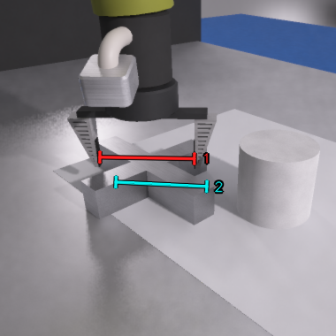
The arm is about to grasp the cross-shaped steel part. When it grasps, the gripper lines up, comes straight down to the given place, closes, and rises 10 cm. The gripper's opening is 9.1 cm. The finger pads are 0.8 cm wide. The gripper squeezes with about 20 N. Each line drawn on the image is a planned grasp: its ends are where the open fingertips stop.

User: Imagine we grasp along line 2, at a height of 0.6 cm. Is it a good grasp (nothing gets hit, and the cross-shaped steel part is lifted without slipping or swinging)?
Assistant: Yes
